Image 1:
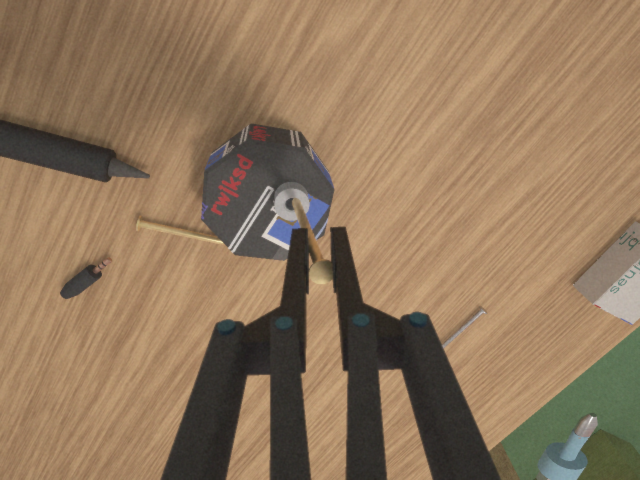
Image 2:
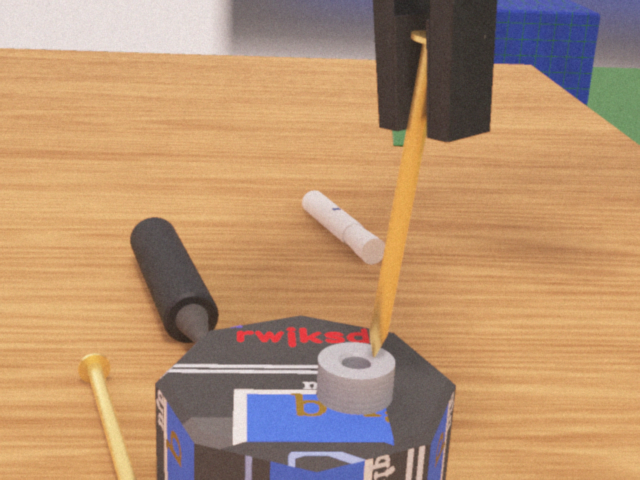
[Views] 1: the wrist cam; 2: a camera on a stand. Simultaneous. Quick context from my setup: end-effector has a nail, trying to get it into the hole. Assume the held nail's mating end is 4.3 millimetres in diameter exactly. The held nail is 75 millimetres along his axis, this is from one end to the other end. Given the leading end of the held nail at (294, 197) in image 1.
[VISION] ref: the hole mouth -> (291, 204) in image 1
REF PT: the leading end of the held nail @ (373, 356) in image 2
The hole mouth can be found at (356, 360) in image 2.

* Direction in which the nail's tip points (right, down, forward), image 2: [-0.14, 0.91, 0.39]
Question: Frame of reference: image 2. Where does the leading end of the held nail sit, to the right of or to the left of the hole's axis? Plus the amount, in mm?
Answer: Right, 3.9 mm
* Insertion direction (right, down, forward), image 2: [-0.04, 0.93, 0.37]
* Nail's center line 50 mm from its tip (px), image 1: (310, 241)
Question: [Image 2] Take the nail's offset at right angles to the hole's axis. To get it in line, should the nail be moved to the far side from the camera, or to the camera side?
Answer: To the camera side, 1.5 mm.
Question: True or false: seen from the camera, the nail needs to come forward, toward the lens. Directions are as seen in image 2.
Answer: True
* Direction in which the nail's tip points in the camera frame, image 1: [-0.19, -0.43, 0.88]
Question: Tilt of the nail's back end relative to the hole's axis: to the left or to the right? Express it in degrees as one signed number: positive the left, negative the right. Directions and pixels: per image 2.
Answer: -6
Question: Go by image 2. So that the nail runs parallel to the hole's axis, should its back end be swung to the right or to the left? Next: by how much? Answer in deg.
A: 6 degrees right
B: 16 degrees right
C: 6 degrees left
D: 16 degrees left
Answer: C
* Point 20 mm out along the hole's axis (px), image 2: (361, 280)
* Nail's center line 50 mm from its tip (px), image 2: (412, 151)
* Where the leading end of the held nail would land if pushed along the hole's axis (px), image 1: (294, 197)
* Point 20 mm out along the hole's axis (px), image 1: (293, 222)
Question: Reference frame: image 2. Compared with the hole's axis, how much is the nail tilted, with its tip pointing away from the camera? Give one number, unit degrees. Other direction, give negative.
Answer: +2
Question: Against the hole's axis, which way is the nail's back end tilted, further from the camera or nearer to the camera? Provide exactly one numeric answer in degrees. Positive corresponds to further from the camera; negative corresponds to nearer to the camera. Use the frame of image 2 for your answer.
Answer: -2
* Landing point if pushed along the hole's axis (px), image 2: (373, 358)
